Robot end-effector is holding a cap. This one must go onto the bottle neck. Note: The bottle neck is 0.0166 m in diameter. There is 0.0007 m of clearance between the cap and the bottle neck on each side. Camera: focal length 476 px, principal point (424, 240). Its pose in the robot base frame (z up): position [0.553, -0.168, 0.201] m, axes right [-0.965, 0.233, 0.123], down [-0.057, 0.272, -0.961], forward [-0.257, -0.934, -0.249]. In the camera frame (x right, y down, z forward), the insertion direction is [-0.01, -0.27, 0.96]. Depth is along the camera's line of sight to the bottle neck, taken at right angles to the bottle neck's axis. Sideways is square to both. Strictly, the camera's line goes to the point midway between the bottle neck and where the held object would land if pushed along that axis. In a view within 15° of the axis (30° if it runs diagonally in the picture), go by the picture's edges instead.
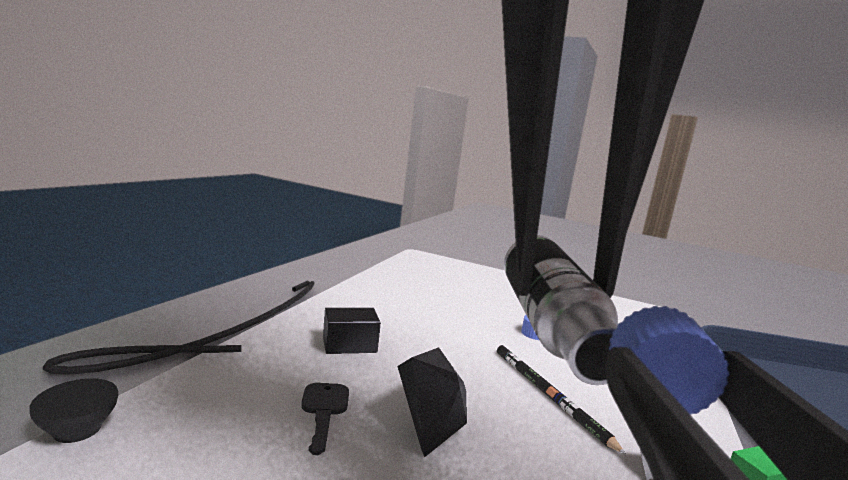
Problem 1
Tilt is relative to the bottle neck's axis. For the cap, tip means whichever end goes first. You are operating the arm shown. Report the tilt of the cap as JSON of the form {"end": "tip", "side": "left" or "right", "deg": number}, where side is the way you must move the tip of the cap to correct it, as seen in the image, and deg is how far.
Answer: {"end": "tip", "side": "left", "deg": 8}
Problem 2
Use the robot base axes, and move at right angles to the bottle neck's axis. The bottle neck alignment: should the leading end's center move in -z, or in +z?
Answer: -z
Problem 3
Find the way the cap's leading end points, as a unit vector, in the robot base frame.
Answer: [-0.37, -0.93, 0.06]
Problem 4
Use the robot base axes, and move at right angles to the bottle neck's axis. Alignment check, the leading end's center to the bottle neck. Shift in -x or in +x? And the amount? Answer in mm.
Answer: +x, 12 mm
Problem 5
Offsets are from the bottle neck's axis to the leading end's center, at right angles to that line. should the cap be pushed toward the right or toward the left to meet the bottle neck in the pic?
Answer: toward the left
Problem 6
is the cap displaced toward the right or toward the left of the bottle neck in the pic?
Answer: toward the right
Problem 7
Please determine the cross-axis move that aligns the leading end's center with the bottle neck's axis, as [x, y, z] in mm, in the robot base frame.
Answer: [11.5, -2.7, -5.6]
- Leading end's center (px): (655, 346)
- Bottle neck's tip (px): (601, 357)
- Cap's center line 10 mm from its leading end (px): (669, 368)
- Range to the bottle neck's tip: 13.3 cm
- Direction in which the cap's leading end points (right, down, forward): [0.14, -0.29, 0.95]
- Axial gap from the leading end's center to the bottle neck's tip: 2 mm
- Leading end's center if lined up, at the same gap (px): (604, 361)
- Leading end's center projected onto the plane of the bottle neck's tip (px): (652, 342)
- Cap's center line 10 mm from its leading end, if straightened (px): (676, 367)
